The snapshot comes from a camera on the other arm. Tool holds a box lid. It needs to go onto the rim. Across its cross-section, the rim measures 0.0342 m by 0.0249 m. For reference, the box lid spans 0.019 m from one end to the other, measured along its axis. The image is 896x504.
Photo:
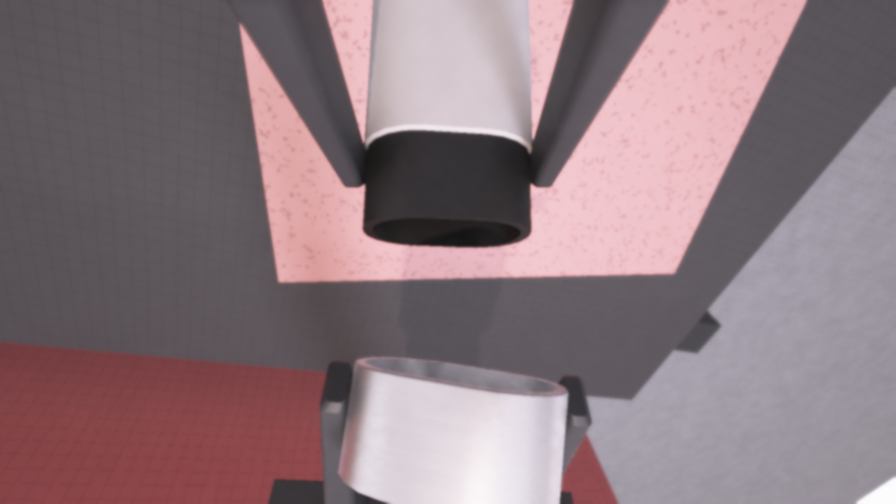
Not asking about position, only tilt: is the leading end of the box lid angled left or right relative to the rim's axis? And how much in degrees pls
6° right
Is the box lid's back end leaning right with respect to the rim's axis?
no
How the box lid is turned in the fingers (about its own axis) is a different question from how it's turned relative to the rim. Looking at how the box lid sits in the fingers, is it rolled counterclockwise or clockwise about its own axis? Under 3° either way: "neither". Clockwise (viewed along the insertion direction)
counterclockwise
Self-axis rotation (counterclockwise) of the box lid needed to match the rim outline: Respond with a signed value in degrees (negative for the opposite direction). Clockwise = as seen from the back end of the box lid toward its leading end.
-23
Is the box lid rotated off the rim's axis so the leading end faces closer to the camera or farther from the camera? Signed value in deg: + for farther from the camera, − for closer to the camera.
-3
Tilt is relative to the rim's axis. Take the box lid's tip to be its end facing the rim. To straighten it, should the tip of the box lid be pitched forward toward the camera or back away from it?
The tip should be pitched back away from the camera.
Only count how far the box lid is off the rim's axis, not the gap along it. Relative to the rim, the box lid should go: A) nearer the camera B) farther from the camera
B
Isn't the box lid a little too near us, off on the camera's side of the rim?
Yes
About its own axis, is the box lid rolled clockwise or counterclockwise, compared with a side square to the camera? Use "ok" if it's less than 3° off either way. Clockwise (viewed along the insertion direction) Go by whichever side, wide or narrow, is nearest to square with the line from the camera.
counterclockwise
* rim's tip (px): (446, 234)
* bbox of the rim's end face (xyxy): [362, 215, 531, 248]
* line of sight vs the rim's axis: 76°
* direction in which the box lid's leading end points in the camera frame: [0.12, -0.98, 0.15]
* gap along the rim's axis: 27 mm
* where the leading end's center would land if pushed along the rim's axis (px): (461, 230)
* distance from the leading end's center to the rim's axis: 4 mm
